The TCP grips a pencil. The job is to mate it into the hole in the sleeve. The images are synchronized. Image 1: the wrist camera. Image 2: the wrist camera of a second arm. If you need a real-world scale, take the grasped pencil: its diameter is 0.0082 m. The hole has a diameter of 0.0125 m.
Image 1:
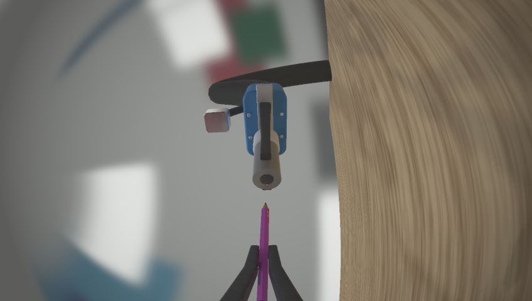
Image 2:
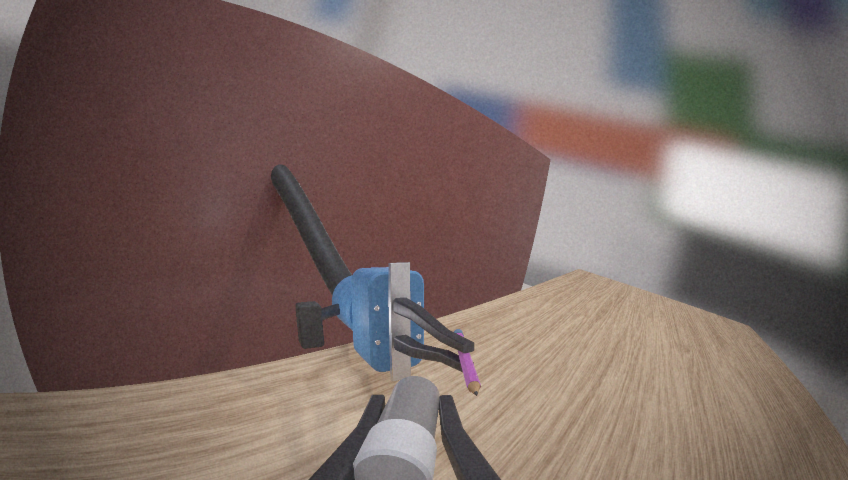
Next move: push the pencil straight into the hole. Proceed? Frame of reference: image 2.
Not yet. Tilt the pencil's tail end 5° to the right, pivoting on its leading end. Move the pencil 3.16 cm to the left and 0.38 cm away from the viewer. Then push it straight in.
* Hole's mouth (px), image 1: (266, 179)
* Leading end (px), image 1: (265, 202)
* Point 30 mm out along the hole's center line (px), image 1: (267, 206)
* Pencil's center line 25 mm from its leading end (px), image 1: (264, 222)
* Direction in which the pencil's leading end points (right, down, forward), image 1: [0.03, -0.52, 0.86]
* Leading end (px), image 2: (476, 395)
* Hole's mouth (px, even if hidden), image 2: (416, 397)
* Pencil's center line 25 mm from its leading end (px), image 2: (470, 375)
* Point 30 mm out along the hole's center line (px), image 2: (422, 375)
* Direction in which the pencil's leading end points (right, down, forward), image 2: [-0.02, 0.03, -1.00]
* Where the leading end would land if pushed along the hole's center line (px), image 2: (476, 395)
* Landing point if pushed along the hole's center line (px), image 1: (265, 202)
